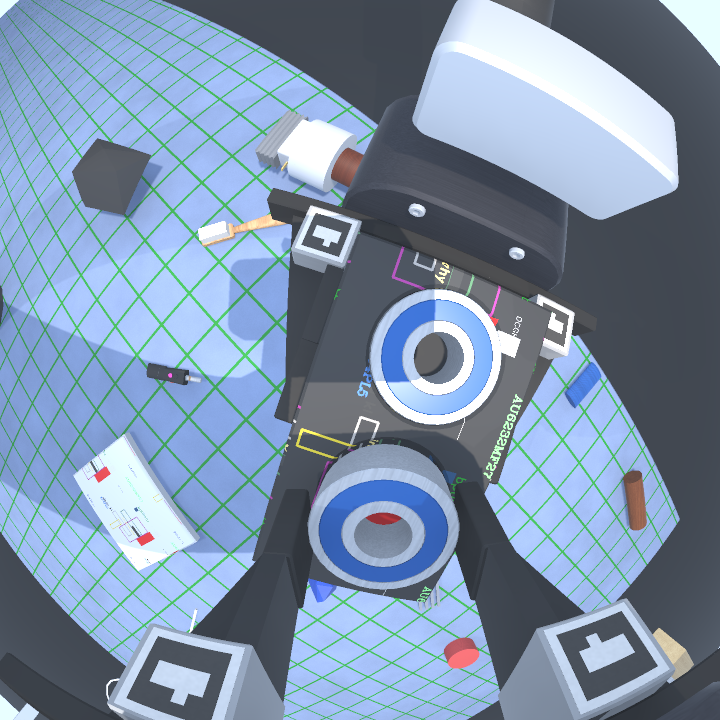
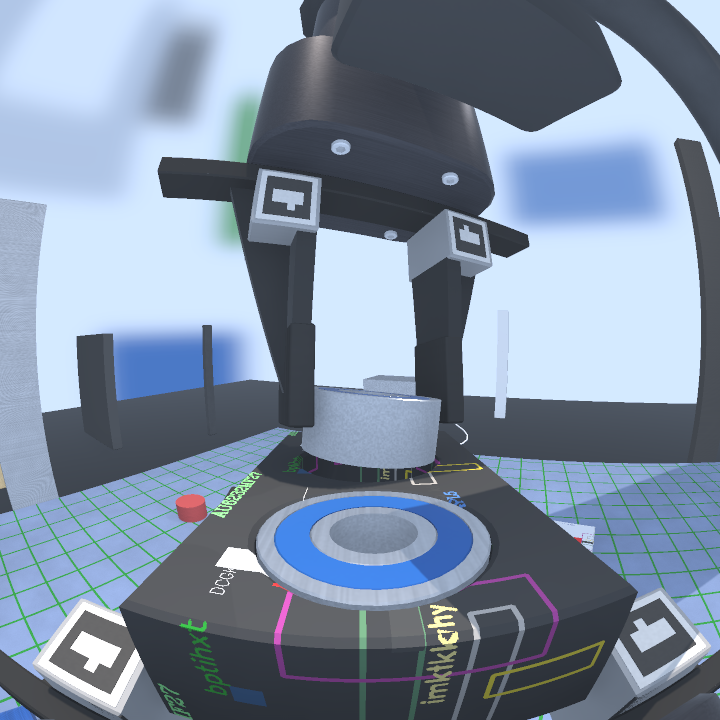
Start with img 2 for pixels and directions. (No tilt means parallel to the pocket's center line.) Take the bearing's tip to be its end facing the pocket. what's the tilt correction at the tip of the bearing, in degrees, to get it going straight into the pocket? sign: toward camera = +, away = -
-3.0°
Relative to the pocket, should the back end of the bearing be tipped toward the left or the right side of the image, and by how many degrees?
Toward the left side, 5.5 degrees
